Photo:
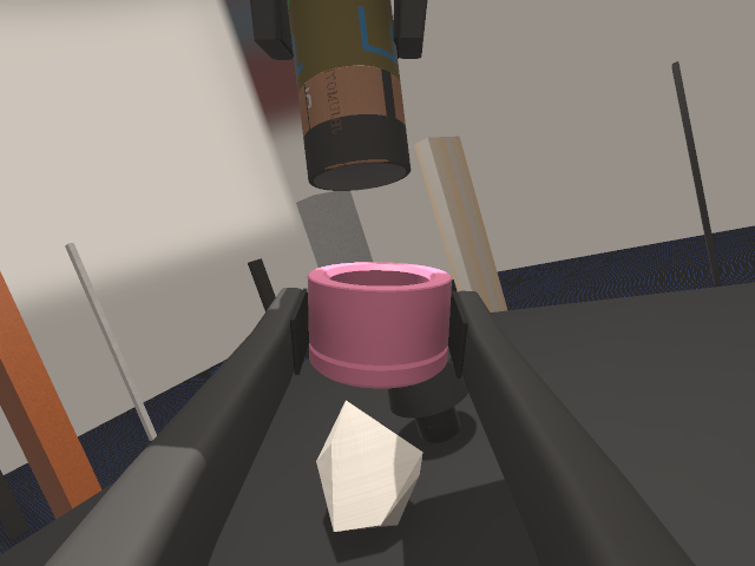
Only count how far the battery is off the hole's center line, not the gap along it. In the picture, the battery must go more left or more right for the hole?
More right
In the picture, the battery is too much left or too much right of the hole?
Too much left
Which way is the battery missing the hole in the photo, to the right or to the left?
It's missing it to the left.
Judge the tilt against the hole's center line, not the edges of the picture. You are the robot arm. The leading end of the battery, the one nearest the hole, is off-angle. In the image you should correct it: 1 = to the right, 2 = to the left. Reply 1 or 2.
2
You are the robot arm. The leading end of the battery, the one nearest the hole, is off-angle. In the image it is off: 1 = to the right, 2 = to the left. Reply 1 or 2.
1
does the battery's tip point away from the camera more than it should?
no
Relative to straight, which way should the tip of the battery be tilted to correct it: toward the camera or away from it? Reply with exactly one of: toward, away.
away
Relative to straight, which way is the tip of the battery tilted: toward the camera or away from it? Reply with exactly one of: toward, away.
toward
